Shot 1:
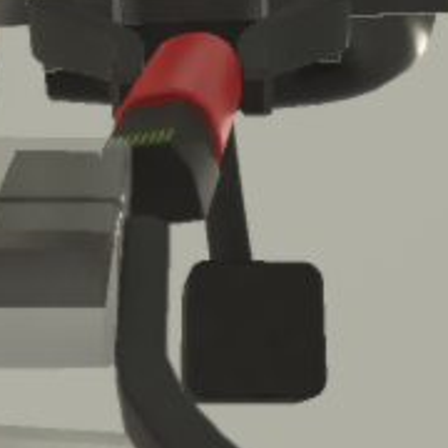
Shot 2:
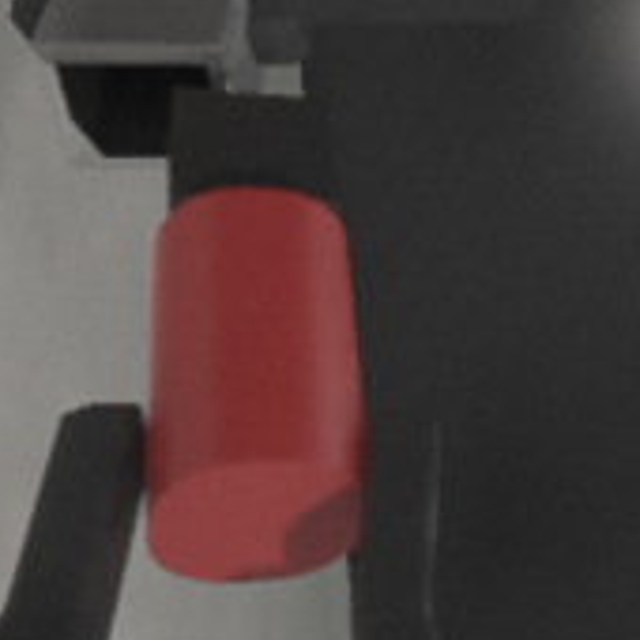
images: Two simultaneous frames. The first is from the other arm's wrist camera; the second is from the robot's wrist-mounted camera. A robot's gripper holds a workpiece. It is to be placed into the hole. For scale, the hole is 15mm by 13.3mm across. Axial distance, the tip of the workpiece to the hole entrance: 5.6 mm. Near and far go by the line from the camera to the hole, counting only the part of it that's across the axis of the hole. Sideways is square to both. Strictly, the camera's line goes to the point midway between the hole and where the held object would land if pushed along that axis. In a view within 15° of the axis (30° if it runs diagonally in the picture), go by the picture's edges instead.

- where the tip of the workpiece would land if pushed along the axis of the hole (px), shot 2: [253, 101]
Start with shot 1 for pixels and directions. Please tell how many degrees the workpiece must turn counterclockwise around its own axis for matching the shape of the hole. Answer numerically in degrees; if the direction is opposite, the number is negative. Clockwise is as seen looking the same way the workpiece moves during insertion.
13
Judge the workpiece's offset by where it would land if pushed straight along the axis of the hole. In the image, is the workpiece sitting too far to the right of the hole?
Yes
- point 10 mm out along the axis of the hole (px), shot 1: [67, 162]
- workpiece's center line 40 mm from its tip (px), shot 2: [257, 480]
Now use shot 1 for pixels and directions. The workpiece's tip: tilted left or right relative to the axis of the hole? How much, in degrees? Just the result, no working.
left, 10°
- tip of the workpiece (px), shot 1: [146, 187]
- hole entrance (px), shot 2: [142, 111]
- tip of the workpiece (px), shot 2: [245, 139]
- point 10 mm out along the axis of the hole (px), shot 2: [121, 180]
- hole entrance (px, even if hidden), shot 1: [57, 196]
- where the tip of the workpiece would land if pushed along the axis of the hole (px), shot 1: [144, 206]
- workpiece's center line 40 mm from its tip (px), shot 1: [193, 84]
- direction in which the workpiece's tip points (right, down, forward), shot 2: [-0.21, -0.69, 0.70]
